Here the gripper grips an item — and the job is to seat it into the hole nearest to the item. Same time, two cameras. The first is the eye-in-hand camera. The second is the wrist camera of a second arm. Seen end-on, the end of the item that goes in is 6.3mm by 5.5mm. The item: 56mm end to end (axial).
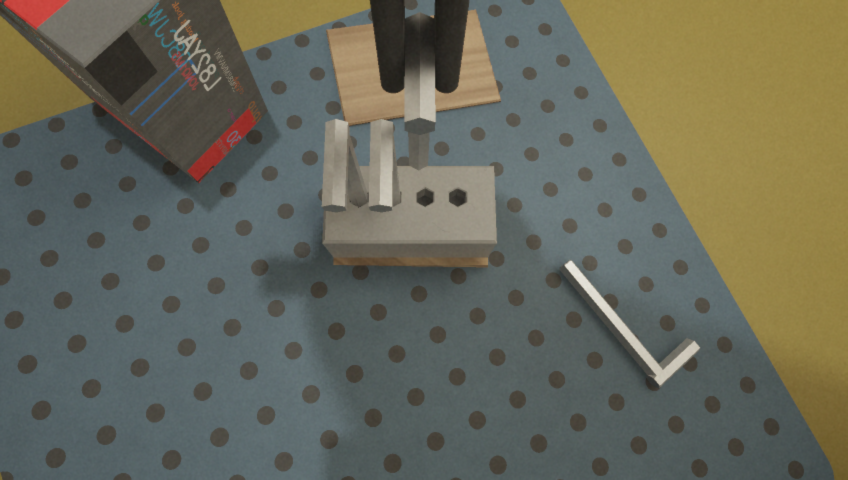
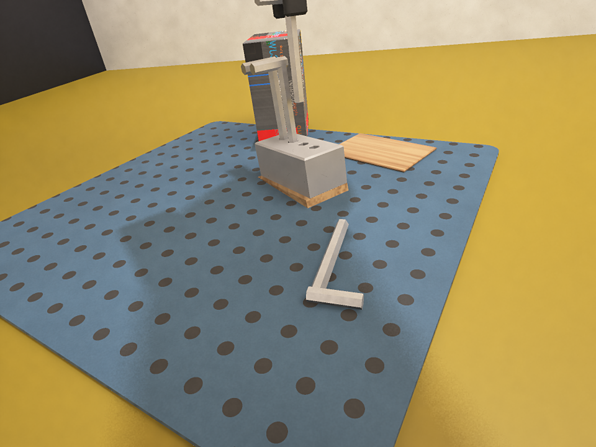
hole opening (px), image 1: x=424, y=197
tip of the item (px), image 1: x=418, y=161
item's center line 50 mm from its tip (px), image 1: x=419, y=49
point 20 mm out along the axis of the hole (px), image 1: x=425, y=175
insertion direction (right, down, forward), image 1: [0.00, 0.23, 0.97]
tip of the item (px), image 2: x=299, y=102
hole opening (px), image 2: x=303, y=143
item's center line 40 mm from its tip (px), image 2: x=291, y=25
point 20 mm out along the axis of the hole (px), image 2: x=298, y=110
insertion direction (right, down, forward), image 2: [0.15, 0.87, 0.47]
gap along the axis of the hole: 24 mm
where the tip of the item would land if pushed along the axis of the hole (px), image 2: x=305, y=142
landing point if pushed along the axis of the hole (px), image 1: x=418, y=189

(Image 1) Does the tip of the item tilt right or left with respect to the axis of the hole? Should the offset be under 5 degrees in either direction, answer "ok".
ok

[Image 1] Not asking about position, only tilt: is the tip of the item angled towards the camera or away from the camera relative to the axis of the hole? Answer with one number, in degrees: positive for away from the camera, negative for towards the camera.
-2

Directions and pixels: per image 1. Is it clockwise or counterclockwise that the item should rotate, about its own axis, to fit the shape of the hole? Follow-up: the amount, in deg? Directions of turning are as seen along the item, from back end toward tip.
0 degrees

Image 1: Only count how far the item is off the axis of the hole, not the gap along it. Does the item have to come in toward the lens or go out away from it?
in

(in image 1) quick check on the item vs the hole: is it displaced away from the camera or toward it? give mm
away from the camera, 3 mm

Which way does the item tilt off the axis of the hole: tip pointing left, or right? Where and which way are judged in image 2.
left
